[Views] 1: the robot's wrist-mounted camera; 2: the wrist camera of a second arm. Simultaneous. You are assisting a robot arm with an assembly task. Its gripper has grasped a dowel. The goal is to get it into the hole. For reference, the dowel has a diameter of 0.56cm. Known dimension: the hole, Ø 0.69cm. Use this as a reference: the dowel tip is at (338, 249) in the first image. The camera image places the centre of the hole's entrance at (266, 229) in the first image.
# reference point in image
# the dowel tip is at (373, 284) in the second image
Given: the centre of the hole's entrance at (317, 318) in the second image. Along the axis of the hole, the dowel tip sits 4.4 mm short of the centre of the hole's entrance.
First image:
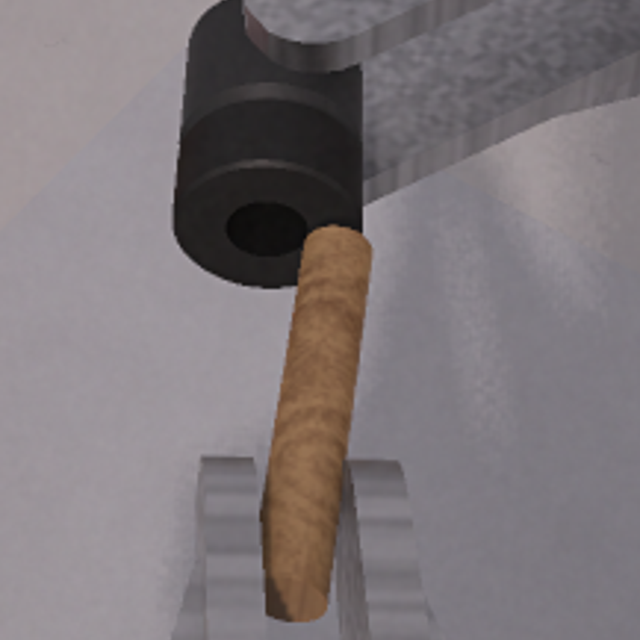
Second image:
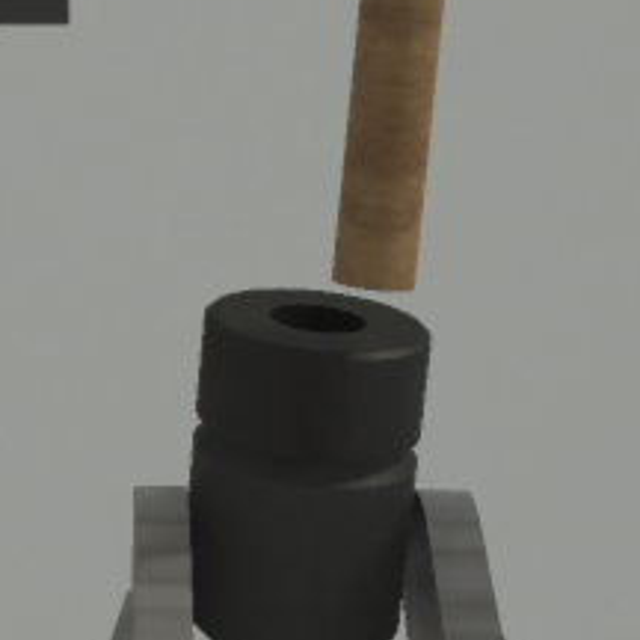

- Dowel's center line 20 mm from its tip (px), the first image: (308, 451)
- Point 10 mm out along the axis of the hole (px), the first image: (262, 322)
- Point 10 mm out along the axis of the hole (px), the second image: (332, 181)
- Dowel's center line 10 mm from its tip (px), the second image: (388, 136)
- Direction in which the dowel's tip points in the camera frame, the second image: [-0.09, 0.99, 0.07]
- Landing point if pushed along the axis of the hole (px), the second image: (366, 347)
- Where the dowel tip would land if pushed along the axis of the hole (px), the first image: (338, 209)

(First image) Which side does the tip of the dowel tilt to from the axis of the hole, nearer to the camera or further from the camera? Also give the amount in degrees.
1 deg further

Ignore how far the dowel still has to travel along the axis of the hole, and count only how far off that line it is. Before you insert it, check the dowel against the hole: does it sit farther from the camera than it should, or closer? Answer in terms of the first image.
Closer

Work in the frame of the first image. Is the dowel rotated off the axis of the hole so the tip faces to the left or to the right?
Right

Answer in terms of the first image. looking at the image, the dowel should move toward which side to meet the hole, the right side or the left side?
the left side

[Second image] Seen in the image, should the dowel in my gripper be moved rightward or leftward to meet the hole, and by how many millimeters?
Leftward, 3.5 mm

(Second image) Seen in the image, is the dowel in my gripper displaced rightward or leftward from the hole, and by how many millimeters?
Rightward, 3.5 mm
